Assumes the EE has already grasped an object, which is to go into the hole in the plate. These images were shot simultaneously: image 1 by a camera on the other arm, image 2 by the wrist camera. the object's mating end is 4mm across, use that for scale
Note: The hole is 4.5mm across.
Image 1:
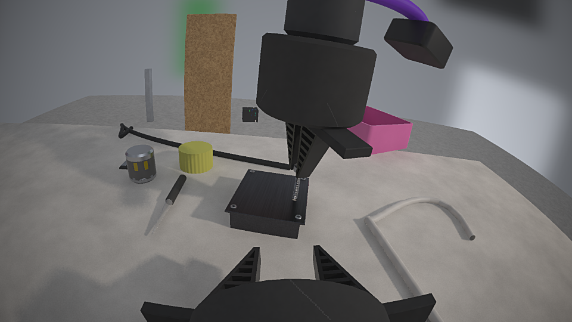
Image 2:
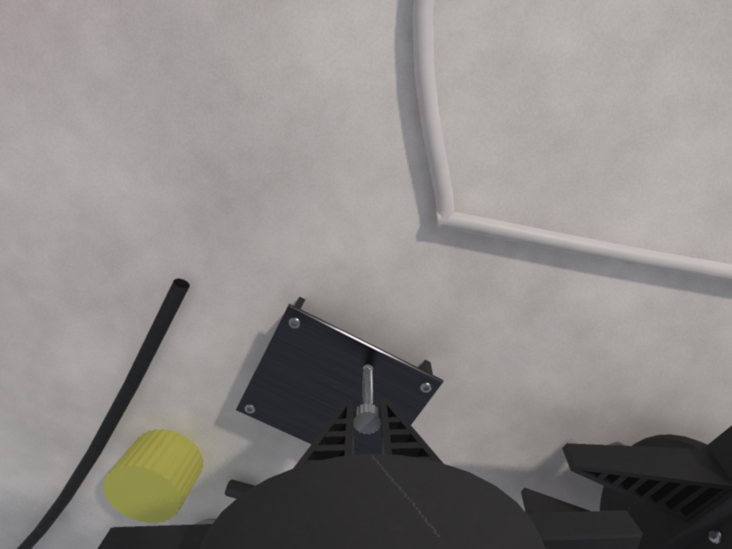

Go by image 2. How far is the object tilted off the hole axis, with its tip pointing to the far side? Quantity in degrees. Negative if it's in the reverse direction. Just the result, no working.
1
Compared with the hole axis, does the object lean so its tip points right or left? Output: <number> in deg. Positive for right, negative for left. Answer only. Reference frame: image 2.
-3
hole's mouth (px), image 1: (294, 199)
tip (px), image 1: (294, 197)
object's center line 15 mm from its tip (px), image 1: (297, 182)
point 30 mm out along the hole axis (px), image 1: (299, 166)
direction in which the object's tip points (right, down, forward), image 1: [-0.12, 0.88, 0.45]
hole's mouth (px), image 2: (367, 369)
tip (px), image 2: (367, 371)
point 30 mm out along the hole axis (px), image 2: (363, 421)
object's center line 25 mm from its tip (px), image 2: (367, 413)
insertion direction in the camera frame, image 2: [0.06, -0.34, 0.94]
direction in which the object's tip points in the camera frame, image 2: [0.01, -0.34, 0.94]
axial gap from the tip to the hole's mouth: 1.5 mm
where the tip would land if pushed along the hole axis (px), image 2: (368, 369)
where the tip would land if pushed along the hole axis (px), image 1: (294, 199)
